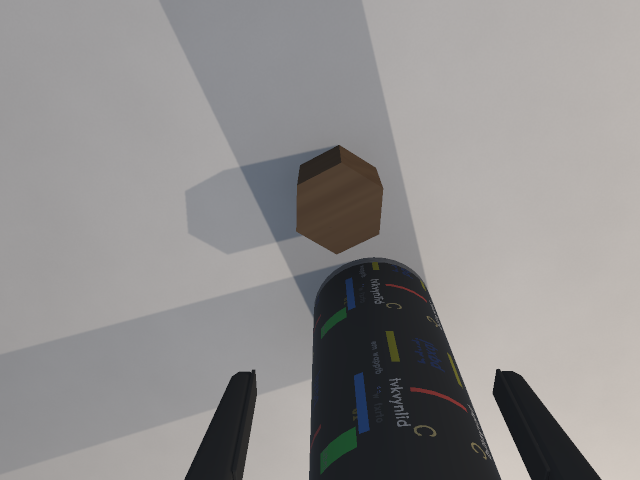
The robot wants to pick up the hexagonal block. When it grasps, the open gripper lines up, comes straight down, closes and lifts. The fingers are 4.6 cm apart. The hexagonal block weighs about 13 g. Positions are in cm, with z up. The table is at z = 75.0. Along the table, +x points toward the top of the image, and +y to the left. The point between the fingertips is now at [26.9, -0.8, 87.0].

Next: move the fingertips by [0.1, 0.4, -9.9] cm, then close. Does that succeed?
Yes
